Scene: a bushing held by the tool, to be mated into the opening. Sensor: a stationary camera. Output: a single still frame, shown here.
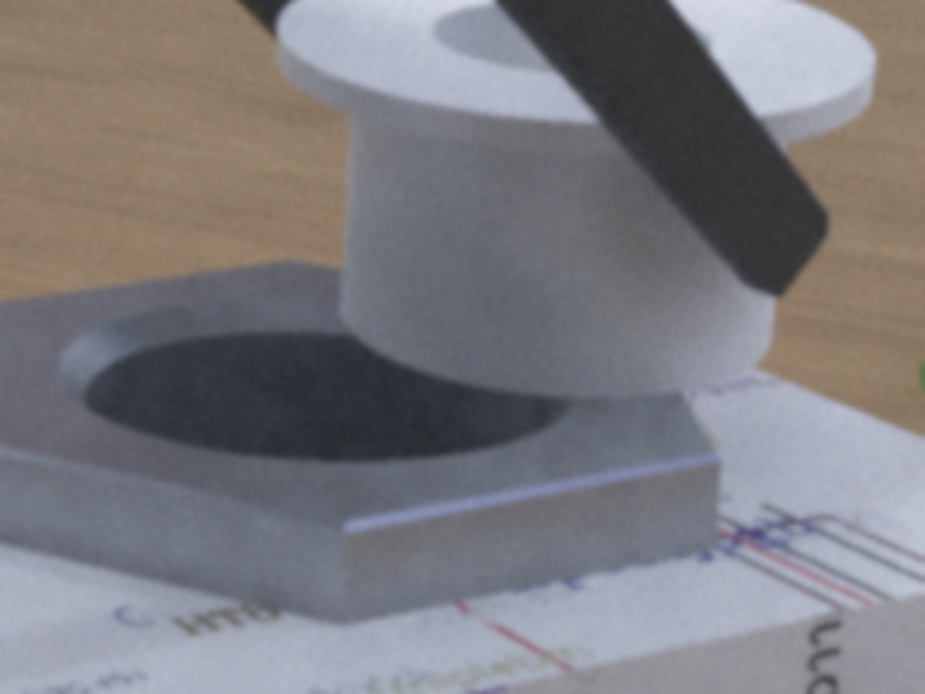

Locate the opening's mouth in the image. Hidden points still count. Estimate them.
(314, 374)
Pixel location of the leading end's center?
(552, 317)
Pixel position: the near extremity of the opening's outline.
(302, 450)
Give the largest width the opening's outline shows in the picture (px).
462 px
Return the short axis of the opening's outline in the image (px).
143 px
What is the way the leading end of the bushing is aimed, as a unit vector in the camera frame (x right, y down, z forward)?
[0.00, 0.96, 0.28]
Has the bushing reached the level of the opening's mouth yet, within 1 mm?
Yes
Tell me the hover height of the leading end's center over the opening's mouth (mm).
1.0 mm
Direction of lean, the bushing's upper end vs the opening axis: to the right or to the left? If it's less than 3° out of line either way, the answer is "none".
none
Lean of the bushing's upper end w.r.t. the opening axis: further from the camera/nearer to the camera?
Nearer
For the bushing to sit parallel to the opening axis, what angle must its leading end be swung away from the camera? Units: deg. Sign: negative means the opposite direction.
-3.5
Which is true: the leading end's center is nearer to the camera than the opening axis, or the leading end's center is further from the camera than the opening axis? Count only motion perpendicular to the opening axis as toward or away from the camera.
Further
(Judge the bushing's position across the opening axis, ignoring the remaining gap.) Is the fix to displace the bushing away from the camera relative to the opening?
No
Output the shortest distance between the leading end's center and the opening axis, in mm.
18.8 mm
